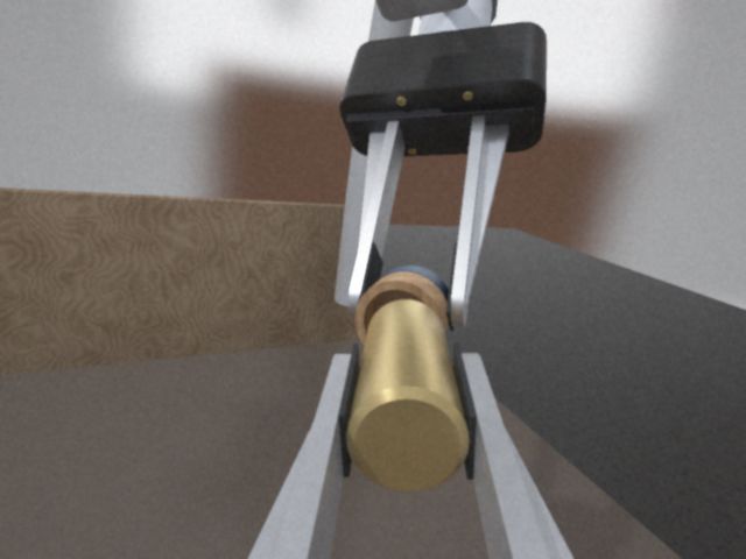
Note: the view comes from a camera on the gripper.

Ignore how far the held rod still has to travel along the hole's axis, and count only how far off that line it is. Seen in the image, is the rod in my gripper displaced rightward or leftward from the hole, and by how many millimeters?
Rightward, 5.3 mm
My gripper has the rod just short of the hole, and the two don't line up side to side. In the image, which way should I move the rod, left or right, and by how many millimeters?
Left, 5.3 mm
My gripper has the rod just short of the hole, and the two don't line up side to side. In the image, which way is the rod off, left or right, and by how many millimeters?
Right, 5.3 mm
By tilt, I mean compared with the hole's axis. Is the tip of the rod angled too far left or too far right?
Too far left
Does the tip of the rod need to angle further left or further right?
Further right
